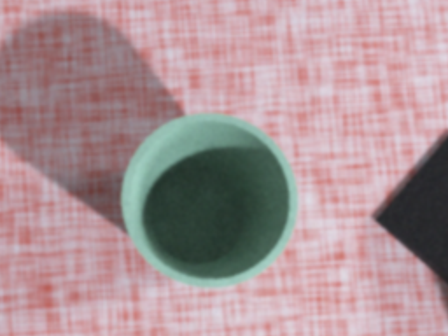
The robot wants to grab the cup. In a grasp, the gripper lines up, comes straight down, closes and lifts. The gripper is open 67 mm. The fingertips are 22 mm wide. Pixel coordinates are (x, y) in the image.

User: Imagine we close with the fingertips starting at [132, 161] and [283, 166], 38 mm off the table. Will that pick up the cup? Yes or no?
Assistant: No
